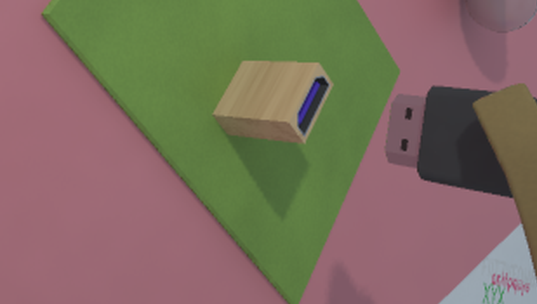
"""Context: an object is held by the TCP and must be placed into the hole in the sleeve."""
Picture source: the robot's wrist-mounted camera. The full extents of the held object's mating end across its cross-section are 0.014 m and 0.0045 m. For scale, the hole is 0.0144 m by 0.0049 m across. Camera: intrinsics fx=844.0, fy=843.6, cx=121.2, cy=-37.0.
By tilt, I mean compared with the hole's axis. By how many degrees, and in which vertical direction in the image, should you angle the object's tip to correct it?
3° down
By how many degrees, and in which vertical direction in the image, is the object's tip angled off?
3° up
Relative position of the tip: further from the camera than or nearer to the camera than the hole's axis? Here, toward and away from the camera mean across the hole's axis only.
nearer
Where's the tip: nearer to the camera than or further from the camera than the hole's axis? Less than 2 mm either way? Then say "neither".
nearer
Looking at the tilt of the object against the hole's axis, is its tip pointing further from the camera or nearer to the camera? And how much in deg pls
further, 2°
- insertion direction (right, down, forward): [-0.67, 0.06, 0.74]
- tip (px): (393, 128)
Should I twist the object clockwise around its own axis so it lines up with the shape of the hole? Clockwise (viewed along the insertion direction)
yes
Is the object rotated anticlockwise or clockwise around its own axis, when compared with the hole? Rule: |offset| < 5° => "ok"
anticlockwise
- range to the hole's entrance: 19.6 cm
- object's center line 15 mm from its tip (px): (464, 138)
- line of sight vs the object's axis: 58°
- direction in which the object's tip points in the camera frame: [-0.64, 0.02, 0.77]
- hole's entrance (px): (311, 102)
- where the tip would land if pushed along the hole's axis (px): (303, 119)
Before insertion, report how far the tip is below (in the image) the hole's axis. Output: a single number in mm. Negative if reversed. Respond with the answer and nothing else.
4
